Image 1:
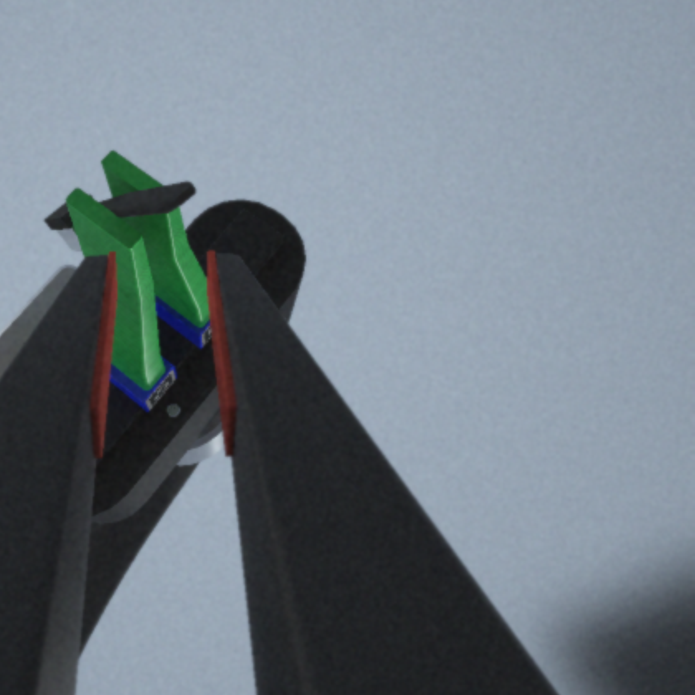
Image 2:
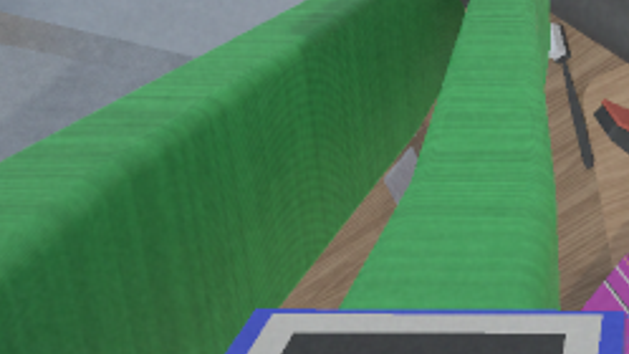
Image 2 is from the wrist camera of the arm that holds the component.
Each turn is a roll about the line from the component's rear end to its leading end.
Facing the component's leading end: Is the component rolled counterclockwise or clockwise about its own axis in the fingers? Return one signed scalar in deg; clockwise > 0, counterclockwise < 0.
8
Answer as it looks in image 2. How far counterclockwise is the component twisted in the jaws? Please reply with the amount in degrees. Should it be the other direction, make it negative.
8
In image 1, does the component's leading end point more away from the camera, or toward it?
Toward
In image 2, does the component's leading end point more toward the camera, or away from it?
Away
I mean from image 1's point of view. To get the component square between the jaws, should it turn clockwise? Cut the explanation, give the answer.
No
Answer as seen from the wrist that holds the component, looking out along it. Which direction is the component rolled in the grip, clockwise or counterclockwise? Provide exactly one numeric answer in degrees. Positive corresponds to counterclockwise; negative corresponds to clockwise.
8
